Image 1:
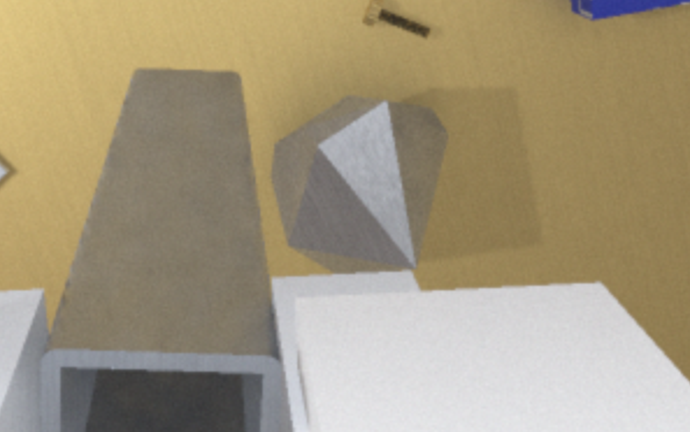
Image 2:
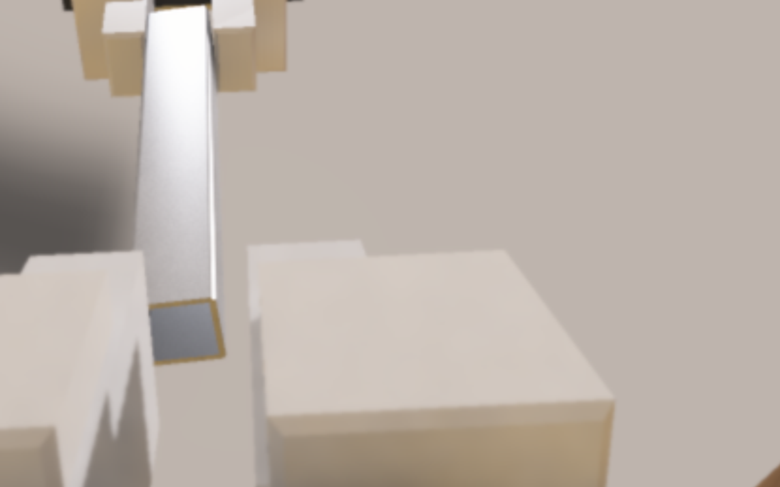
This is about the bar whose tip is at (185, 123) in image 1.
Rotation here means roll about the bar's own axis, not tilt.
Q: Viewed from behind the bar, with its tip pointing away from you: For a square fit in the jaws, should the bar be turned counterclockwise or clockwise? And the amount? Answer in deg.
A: counterclockwise, 5°

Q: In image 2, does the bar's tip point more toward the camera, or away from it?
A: toward

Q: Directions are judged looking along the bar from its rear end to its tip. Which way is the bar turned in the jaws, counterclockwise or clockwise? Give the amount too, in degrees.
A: clockwise, 5°
